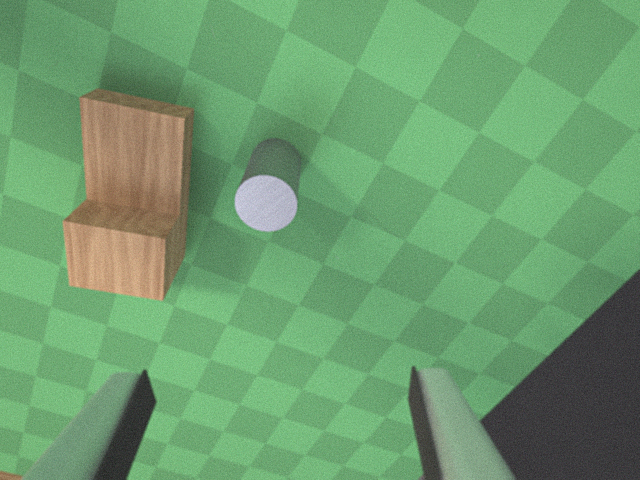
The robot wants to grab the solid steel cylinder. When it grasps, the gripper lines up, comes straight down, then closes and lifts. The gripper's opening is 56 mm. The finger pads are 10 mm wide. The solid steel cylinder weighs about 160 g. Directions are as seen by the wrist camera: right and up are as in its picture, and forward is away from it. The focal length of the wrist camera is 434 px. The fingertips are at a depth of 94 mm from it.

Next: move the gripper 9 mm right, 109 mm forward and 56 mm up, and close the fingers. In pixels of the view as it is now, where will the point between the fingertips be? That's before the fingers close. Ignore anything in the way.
(320, 188)

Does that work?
No.

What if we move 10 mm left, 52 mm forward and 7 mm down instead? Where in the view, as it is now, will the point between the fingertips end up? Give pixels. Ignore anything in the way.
(264, 354)

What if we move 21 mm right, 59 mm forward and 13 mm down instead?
(355, 365)

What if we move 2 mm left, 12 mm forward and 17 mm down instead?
(278, 438)

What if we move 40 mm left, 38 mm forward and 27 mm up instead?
(161, 252)

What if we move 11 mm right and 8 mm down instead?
(328, 420)
